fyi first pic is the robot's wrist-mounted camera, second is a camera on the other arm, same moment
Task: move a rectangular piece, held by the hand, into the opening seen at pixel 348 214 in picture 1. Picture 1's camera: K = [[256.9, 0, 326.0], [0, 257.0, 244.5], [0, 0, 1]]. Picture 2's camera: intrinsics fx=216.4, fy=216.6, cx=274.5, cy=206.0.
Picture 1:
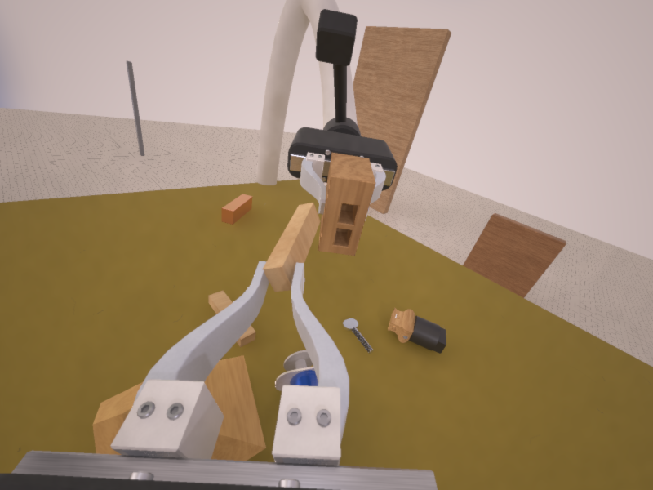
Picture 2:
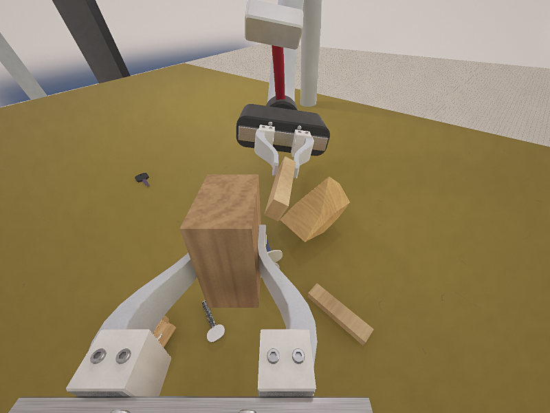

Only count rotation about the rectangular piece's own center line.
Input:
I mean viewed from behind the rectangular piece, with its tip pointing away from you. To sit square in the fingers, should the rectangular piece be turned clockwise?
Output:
Yes

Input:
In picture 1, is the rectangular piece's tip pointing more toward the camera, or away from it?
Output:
Away

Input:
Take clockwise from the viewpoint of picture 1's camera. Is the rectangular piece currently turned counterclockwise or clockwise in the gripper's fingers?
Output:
Counterclockwise
